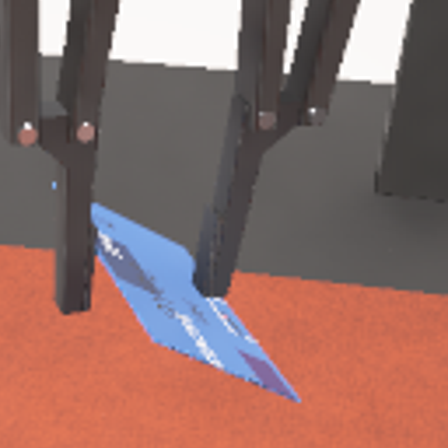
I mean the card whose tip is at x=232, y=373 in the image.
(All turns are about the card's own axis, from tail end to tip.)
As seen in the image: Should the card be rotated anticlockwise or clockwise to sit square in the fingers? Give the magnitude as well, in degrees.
anticlockwise, 29.5°
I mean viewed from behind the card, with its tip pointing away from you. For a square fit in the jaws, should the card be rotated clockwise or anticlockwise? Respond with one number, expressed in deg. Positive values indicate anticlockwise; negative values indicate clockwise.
-29.5
